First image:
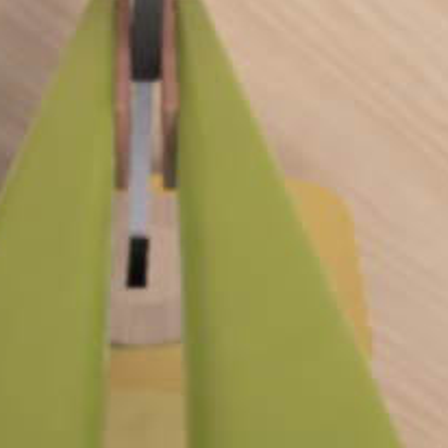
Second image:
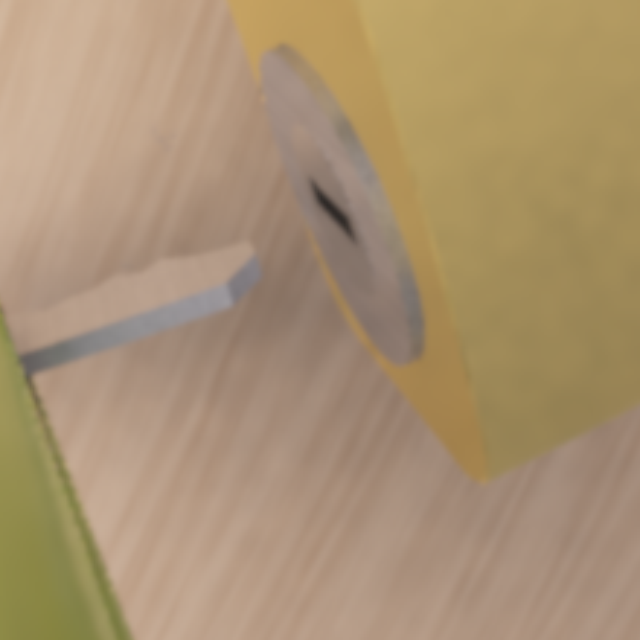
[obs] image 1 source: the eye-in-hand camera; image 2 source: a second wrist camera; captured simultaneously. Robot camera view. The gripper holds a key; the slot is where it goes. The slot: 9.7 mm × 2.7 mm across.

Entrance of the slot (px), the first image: (137, 262)
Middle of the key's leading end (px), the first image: (137, 229)
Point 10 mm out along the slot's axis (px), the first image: (137, 202)
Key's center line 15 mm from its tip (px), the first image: (141, 121)
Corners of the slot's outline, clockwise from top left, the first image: (129, 236), (150, 236), (147, 289), (124, 289)
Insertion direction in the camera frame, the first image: [0.00, 0.87, 0.49]
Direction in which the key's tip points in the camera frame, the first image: [-0.04, 0.92, 0.40]
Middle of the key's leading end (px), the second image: (255, 258)
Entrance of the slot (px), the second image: (332, 209)
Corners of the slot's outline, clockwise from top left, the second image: (308, 174), (349, 216), (358, 246), (317, 203)
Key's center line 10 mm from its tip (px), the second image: (136, 300)
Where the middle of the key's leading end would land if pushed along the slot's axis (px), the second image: (342, 218)
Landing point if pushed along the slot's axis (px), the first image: (137, 274)
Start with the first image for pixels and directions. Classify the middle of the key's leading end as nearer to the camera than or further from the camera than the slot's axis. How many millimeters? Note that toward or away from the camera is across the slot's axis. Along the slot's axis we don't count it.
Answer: Nearer, 2.2 mm
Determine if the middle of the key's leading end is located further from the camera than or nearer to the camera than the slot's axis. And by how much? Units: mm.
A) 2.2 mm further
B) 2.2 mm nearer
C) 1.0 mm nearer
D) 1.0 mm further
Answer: B
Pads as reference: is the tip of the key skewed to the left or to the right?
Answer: Left
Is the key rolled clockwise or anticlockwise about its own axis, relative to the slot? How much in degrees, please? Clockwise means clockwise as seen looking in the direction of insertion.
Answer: Anticlockwise, 2 degrees
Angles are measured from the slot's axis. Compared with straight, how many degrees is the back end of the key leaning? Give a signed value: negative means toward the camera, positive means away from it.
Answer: +6°
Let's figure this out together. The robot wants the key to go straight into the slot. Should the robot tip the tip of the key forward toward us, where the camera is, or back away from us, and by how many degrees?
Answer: Back away from us, 6 degrees.
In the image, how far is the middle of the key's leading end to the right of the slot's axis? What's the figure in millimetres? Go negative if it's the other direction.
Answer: 0.0
